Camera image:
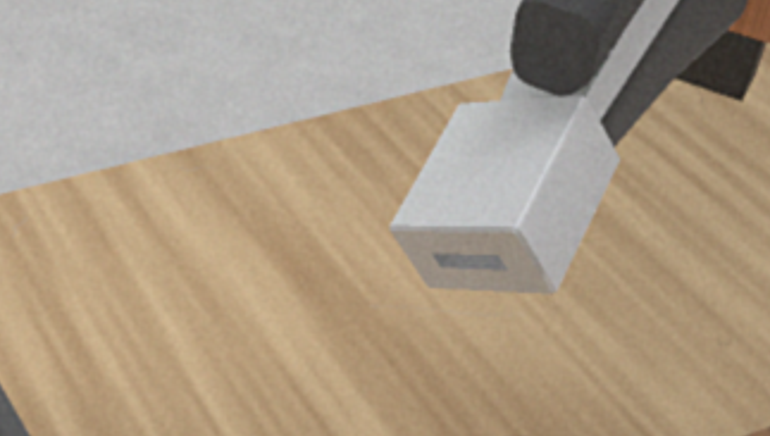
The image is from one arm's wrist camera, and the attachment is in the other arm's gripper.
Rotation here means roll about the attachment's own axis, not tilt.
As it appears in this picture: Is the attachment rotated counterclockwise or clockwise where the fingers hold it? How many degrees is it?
counterclockwise, 31°
